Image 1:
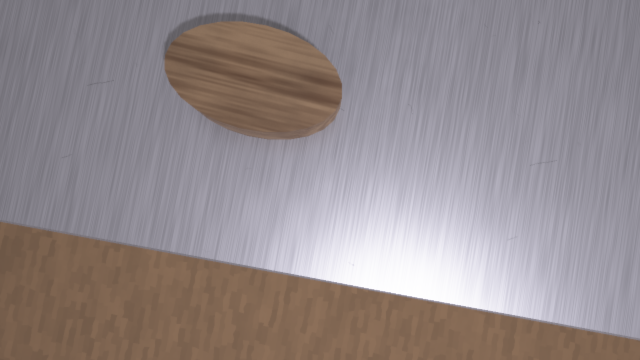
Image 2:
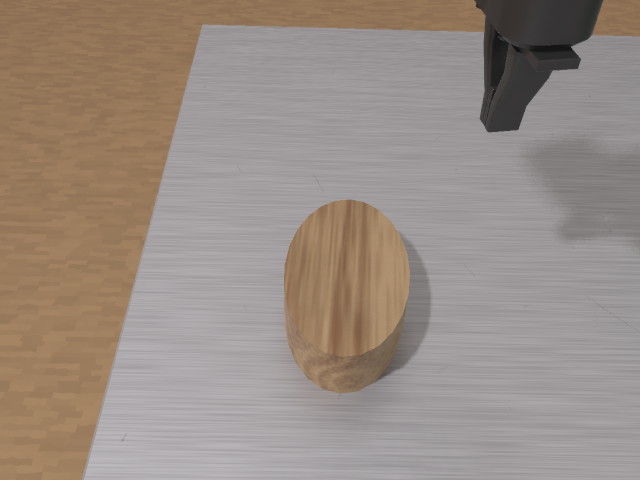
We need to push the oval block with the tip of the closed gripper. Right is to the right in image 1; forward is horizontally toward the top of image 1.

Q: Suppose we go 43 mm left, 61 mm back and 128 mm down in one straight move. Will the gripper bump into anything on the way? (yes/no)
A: yes
